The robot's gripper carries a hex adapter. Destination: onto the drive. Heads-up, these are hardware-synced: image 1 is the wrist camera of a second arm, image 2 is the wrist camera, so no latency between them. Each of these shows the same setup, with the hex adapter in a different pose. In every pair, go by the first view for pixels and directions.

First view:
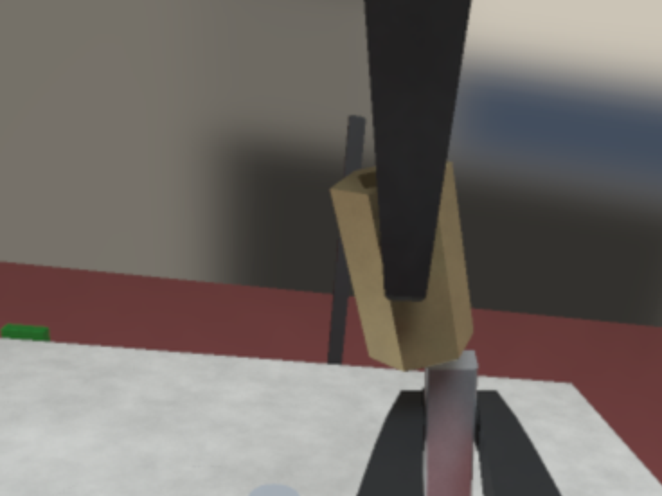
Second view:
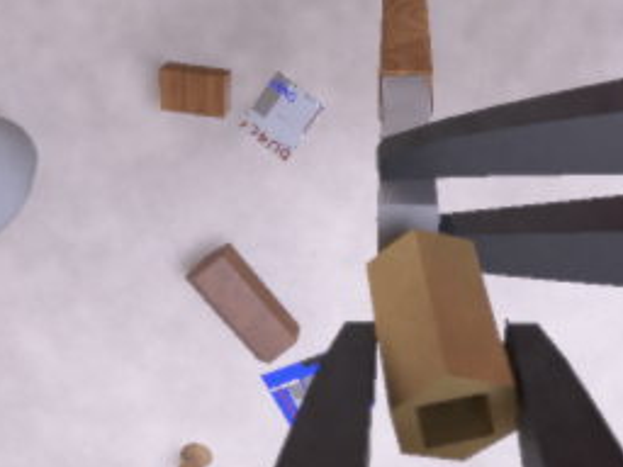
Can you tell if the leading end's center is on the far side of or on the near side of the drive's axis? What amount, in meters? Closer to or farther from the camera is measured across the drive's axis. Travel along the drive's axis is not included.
0.004 m to the near side

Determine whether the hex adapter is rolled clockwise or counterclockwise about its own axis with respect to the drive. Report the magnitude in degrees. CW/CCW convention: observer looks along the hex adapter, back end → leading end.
10° counterclockwise
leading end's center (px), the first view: [422, 345]

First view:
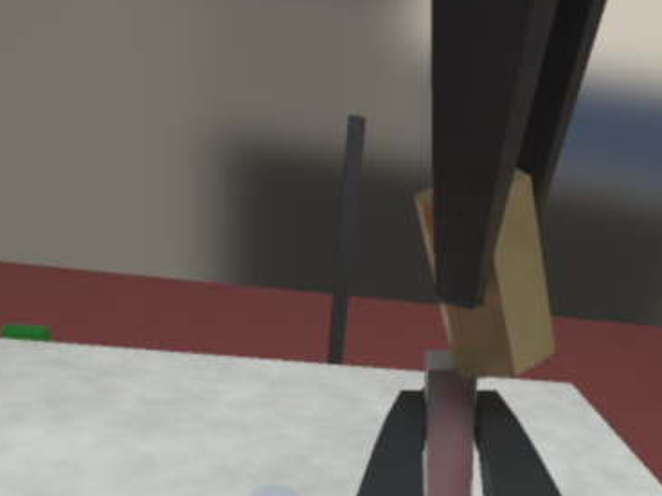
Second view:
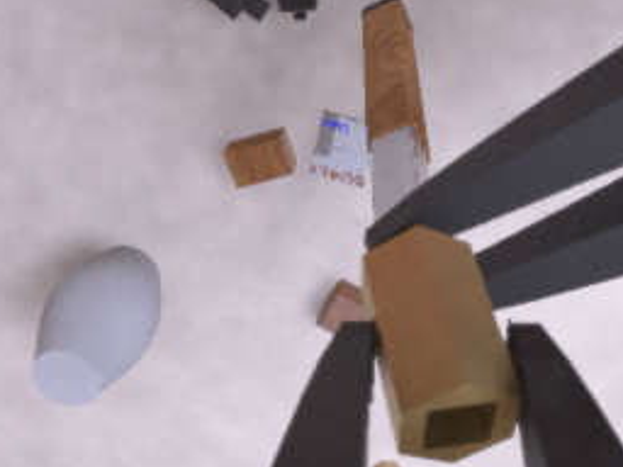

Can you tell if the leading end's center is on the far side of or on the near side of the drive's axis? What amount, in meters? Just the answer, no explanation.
0.004 m to the near side

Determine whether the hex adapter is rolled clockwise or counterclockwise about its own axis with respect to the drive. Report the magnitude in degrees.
23° clockwise
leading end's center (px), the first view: [501, 355]

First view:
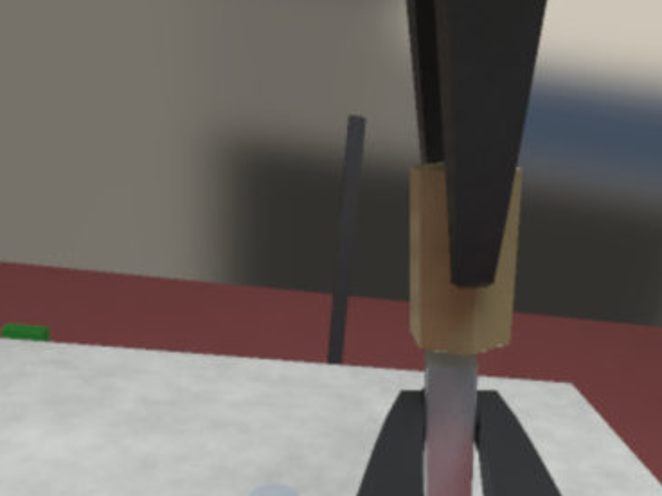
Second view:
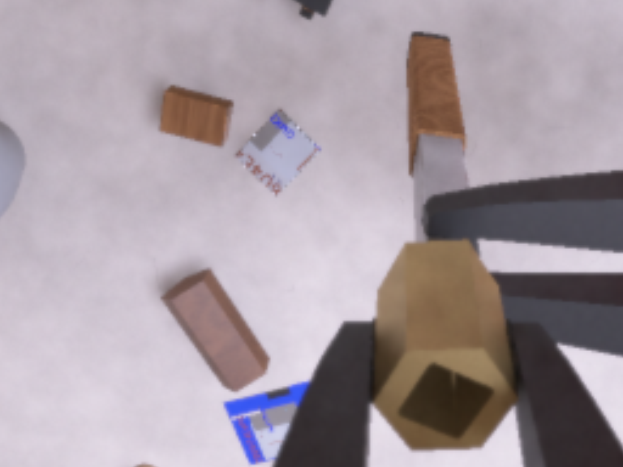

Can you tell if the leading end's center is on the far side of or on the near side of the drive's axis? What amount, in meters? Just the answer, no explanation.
0.003 m to the far side

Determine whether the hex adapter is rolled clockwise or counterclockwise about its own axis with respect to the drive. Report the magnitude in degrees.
20° clockwise
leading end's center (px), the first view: [459, 337]
